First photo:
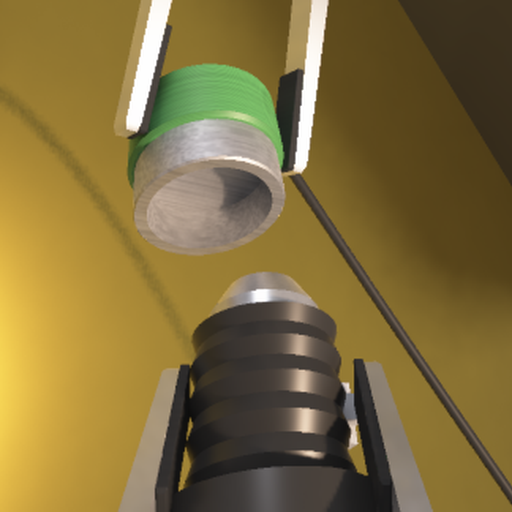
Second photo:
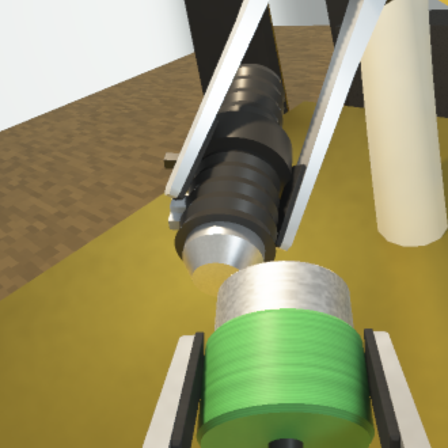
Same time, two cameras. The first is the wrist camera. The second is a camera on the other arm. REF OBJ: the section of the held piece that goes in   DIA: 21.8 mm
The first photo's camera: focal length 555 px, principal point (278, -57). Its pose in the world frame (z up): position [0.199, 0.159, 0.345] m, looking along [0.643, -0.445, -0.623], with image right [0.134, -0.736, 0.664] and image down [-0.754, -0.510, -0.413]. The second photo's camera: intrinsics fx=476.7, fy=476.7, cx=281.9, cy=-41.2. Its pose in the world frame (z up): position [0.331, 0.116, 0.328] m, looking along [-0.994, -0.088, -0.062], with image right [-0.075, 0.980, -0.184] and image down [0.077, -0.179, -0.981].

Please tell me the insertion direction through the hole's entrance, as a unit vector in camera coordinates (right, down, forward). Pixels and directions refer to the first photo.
[-0.17, -0.49, 0.85]
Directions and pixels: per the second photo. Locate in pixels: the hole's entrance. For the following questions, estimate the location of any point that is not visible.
(283, 295)
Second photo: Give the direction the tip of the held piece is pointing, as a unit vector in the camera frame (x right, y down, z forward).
[-0.06, 0.42, -0.90]
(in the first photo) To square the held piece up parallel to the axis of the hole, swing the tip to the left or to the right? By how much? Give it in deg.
6° left
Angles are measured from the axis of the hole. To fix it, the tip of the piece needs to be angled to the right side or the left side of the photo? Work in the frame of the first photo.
It needs to be angled to the left side.
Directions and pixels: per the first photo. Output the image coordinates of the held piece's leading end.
(262, 290)
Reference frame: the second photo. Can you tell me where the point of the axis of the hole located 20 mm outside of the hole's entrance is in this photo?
(282, 211)
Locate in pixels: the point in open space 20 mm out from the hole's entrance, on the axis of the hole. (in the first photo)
(219, 317)
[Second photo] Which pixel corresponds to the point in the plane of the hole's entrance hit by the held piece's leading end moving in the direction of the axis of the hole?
(216, 317)
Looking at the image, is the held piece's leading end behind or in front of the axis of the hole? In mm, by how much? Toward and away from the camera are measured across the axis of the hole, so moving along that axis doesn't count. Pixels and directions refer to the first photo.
17.0 mm behind
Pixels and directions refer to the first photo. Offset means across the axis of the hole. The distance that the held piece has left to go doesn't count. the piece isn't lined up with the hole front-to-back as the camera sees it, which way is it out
back, away from the camera
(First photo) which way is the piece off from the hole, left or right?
right
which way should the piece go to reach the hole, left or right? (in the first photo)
left
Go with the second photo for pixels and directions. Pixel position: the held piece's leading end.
(219, 280)
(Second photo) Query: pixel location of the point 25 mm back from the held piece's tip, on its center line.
(234, 195)
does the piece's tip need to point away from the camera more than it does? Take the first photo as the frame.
yes
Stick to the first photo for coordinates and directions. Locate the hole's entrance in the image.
(210, 209)
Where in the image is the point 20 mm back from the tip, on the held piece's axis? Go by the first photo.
(268, 413)
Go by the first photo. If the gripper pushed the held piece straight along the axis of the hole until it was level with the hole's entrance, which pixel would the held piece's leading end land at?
(257, 251)
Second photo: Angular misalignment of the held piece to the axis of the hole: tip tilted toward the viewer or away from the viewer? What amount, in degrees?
5° toward
